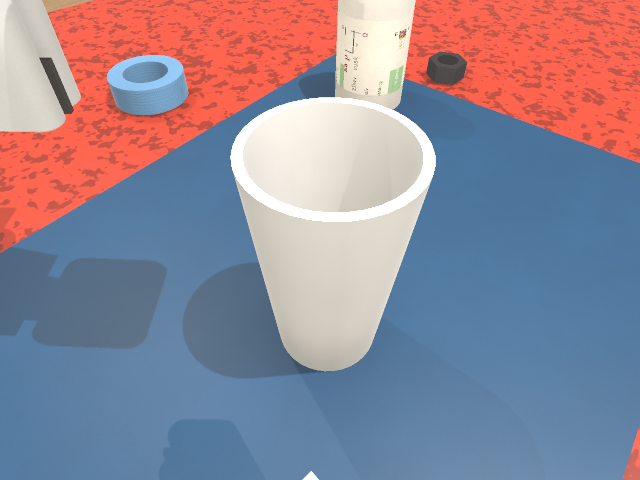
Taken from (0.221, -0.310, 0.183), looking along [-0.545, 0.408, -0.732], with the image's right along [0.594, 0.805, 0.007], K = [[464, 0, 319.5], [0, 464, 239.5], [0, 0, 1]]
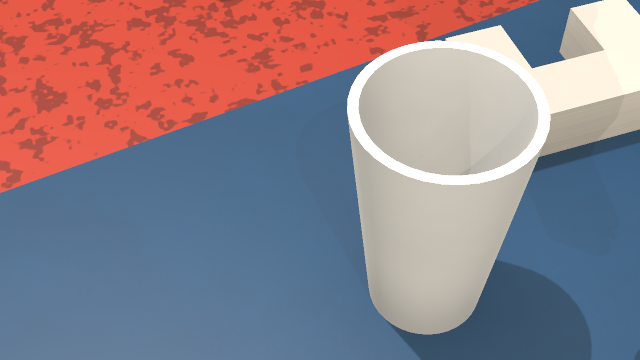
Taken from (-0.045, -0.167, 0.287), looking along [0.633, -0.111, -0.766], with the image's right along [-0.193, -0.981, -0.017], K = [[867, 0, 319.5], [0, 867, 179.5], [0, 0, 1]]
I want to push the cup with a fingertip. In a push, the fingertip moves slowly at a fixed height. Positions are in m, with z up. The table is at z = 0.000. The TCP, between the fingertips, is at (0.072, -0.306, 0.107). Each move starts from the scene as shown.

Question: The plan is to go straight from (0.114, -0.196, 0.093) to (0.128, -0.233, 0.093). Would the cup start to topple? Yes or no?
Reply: Yes

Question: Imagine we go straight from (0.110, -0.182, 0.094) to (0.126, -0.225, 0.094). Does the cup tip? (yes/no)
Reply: yes

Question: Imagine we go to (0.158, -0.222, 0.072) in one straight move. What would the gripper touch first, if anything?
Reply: The cup

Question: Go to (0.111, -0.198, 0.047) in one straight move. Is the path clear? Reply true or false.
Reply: false
